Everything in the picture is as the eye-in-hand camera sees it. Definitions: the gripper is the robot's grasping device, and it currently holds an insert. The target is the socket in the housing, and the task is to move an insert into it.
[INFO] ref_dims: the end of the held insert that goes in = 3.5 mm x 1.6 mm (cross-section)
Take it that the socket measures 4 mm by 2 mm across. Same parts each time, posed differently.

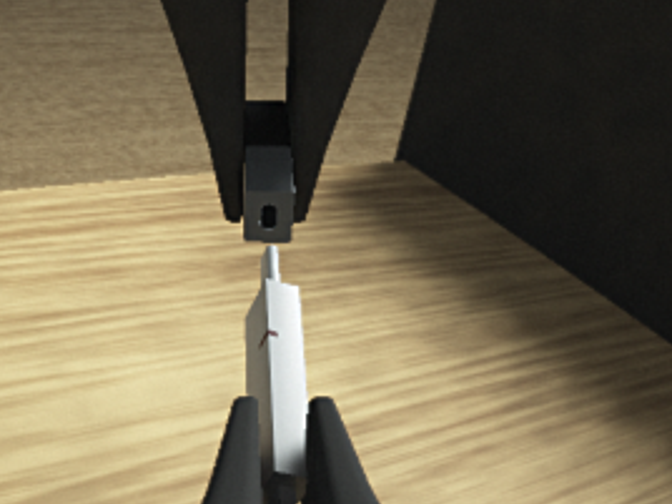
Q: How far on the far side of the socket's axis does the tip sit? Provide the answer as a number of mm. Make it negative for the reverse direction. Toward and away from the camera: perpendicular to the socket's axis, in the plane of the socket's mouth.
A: 2.5

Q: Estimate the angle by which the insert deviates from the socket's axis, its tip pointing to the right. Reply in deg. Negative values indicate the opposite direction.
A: 0
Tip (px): (268, 254)
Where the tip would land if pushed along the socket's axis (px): (267, 232)
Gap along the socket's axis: 4.8 mm

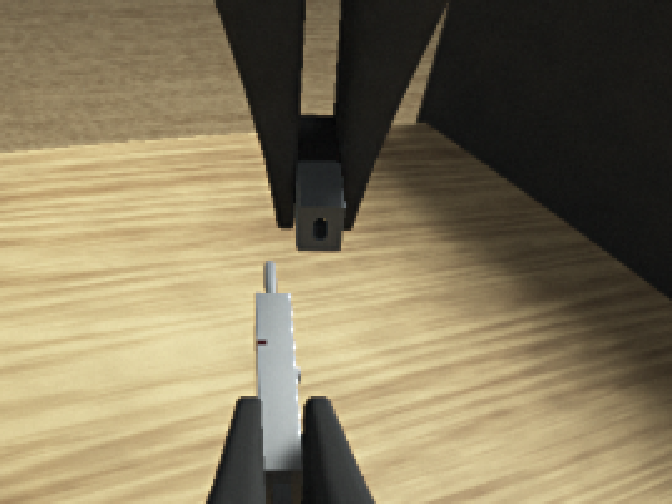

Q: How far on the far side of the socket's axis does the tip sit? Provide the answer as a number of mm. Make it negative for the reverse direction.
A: -4.8

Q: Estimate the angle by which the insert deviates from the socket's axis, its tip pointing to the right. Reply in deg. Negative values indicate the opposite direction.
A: -1
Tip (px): (269, 271)
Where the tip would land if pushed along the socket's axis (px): (268, 206)
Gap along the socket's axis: 13.8 mm

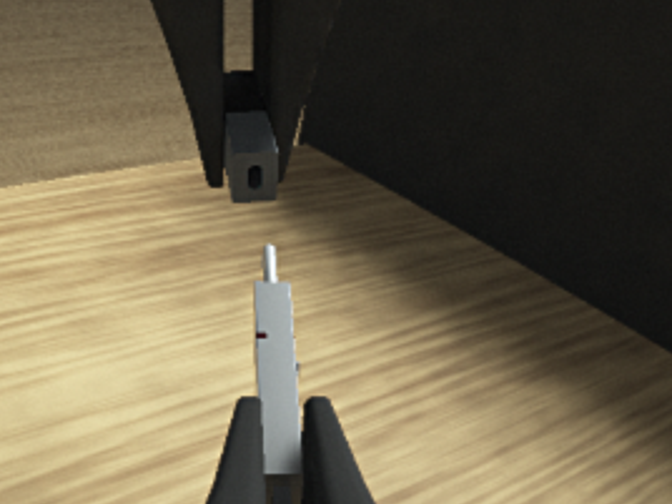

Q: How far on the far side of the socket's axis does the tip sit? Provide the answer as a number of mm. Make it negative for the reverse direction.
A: 2.0

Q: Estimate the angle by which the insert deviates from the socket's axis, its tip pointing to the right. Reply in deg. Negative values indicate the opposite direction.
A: 6
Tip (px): (268, 254)
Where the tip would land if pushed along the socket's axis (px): (252, 189)
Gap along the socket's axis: 14.9 mm

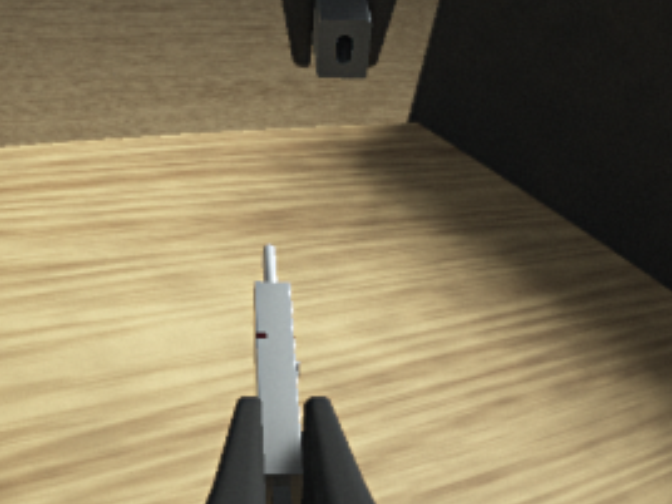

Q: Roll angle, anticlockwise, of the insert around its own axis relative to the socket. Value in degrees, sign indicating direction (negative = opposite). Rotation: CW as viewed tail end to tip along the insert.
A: 0

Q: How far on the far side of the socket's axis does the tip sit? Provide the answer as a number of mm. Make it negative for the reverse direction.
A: 23.2

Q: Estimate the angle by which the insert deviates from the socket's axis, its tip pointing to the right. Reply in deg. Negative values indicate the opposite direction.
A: 0
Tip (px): (268, 254)
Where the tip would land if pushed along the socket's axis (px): (266, 203)
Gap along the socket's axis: 11.2 mm

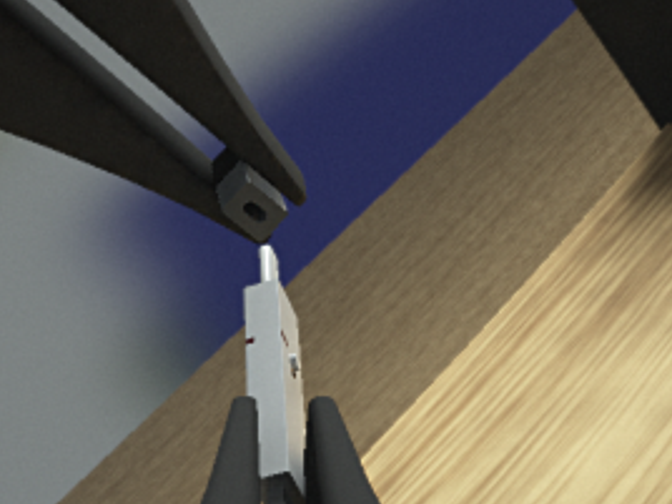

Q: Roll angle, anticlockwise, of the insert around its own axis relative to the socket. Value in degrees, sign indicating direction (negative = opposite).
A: -26

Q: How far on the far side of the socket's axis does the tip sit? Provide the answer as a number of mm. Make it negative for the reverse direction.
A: -3.5

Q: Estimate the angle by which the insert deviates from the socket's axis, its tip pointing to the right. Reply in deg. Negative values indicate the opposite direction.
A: 9
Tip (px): (268, 254)
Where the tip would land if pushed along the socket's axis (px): (248, 191)
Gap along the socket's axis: 25.3 mm

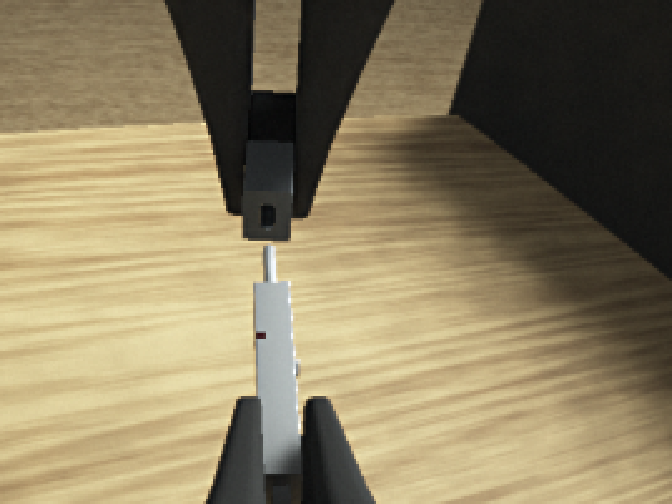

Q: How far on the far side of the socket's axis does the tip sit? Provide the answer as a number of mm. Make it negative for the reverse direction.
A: 4.0

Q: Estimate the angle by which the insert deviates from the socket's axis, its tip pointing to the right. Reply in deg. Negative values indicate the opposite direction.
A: -4
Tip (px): (268, 254)
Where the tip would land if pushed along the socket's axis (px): (269, 239)
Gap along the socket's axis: 3.0 mm

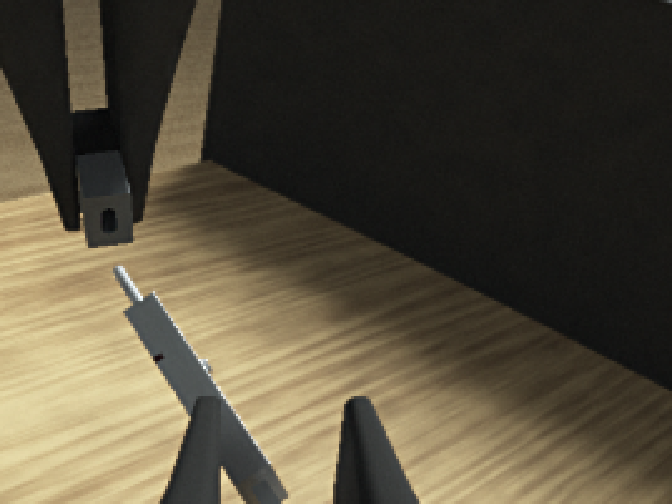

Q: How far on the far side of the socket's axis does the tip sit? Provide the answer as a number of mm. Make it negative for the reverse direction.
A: 1.1

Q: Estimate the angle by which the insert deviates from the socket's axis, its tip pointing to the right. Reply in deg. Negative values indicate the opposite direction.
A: -13
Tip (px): (120, 275)
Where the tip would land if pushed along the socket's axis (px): (109, 227)
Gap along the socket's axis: 10.6 mm

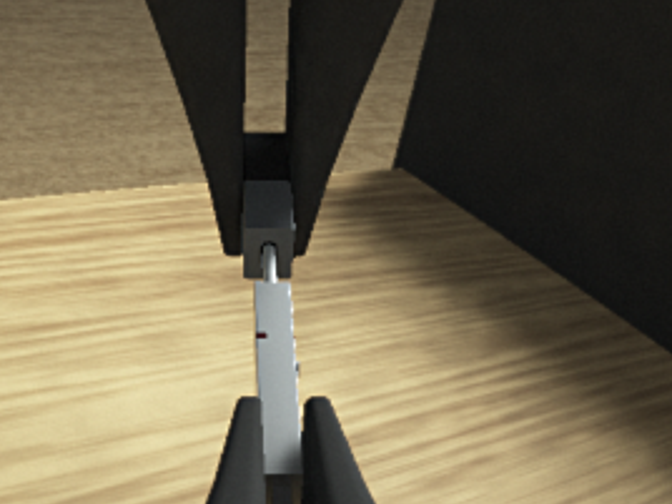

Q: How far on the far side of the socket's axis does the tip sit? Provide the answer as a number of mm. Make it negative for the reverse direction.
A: 0.0

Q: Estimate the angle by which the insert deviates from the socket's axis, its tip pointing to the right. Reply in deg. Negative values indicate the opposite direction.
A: 0
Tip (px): (268, 254)
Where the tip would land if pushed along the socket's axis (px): (268, 254)
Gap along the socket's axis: 0.2 mm
